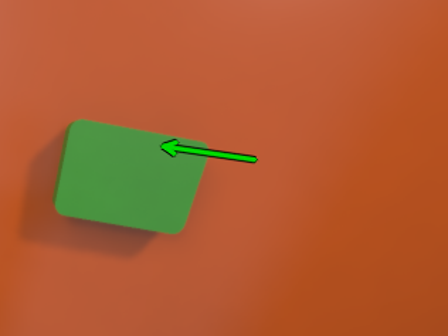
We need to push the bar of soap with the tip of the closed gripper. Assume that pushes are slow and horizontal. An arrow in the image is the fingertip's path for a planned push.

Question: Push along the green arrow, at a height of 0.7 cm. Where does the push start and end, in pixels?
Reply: From [254, 159] to [163, 146]

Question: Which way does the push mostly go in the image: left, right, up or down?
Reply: left

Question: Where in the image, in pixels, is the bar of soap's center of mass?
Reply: [125, 178]

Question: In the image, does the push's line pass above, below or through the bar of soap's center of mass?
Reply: Above it

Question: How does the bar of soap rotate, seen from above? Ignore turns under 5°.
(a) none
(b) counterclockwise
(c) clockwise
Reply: b
